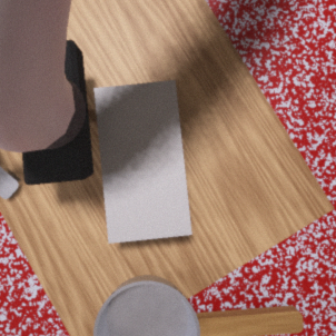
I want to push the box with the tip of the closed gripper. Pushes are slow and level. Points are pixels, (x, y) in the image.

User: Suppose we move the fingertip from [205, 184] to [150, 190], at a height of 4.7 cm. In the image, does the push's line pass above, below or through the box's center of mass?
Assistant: Below it

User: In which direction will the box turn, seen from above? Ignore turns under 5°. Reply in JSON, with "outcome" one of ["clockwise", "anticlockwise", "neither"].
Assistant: {"outcome": "clockwise"}
